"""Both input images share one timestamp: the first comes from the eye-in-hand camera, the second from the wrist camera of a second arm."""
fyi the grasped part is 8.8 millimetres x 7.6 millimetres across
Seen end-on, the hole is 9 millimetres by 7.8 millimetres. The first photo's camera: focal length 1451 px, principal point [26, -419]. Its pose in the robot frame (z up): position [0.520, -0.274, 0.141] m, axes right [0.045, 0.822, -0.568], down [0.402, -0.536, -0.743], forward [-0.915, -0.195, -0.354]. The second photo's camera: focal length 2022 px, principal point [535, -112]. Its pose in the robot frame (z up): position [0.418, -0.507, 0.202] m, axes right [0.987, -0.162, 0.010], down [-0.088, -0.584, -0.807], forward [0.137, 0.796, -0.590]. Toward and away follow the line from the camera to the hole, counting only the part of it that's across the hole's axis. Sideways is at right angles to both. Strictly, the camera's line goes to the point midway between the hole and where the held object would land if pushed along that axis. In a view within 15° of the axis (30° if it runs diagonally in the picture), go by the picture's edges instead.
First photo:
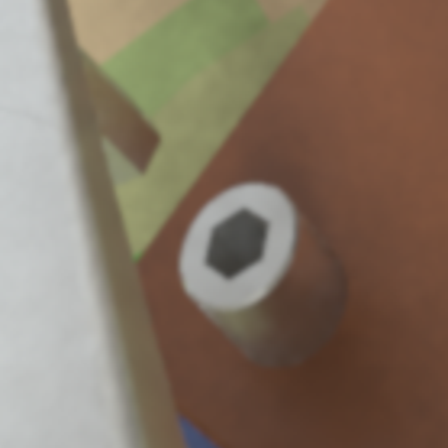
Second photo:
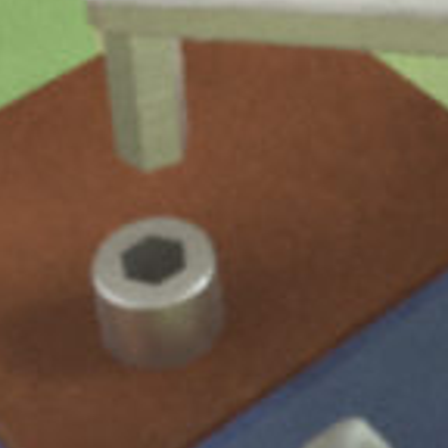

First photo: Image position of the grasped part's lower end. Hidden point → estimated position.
[131, 153]
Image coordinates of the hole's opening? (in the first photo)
[236, 243]
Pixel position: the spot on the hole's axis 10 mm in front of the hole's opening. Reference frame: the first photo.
[189, 189]
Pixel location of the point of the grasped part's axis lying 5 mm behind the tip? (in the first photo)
[104, 126]
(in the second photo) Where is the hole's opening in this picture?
[153, 260]
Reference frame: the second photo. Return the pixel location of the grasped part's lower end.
[153, 148]
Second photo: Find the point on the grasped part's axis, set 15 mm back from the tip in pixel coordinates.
[143, 55]
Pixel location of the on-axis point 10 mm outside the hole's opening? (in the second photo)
[145, 202]
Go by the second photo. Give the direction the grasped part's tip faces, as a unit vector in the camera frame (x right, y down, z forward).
[-0.04, 0.79, 0.62]
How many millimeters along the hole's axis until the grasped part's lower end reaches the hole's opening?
20.1 mm
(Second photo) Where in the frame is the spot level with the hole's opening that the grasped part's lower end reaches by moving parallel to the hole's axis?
[169, 266]
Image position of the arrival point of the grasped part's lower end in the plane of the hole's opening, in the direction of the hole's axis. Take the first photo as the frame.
[229, 263]
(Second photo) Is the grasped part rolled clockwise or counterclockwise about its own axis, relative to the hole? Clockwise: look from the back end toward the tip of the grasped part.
clockwise
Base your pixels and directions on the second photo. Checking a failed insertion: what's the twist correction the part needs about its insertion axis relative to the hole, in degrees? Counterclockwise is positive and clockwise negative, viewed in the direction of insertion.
18°
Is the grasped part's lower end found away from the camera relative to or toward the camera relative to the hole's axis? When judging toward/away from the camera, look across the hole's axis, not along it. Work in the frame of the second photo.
toward
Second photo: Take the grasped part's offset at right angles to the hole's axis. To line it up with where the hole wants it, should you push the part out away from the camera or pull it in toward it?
Push out
